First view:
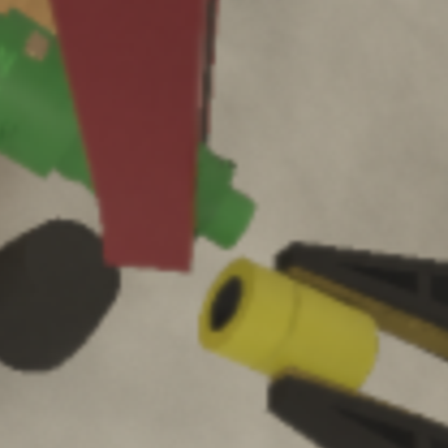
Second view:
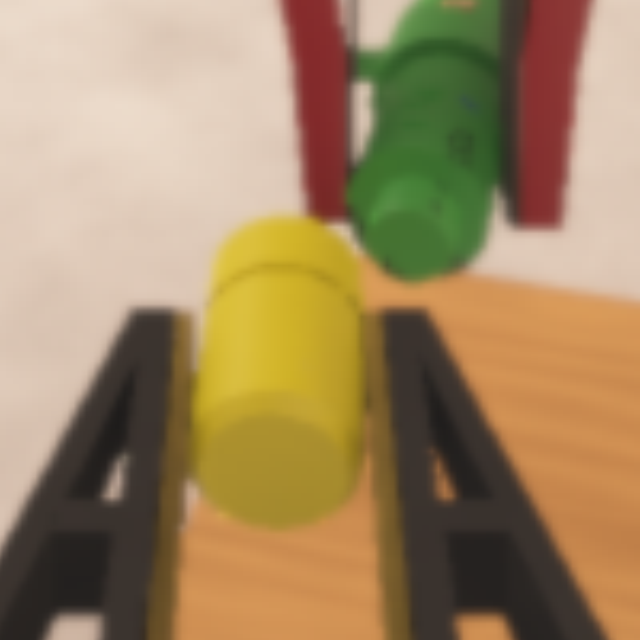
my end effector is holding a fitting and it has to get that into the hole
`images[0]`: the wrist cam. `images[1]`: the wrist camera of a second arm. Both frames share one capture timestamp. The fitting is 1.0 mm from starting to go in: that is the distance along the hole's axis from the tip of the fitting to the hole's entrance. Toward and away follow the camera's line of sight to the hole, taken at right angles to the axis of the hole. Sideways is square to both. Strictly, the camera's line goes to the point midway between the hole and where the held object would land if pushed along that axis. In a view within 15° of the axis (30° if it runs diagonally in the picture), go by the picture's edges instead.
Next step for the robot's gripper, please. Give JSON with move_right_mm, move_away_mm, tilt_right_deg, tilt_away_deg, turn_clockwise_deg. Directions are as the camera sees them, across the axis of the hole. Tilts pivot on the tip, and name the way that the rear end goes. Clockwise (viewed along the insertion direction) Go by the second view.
{"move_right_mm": -11.5, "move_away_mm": 3.1, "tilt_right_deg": -11, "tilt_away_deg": -5, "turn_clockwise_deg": 0}
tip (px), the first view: (240, 226)
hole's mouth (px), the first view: (225, 304)
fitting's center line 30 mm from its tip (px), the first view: (63, 116)
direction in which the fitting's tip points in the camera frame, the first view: [0.84, 0.45, 0.29]
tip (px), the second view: (407, 247)
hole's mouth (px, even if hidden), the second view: (286, 278)
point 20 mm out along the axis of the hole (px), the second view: (295, 157)
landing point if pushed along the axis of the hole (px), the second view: (408, 253)
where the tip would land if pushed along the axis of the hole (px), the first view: (246, 228)
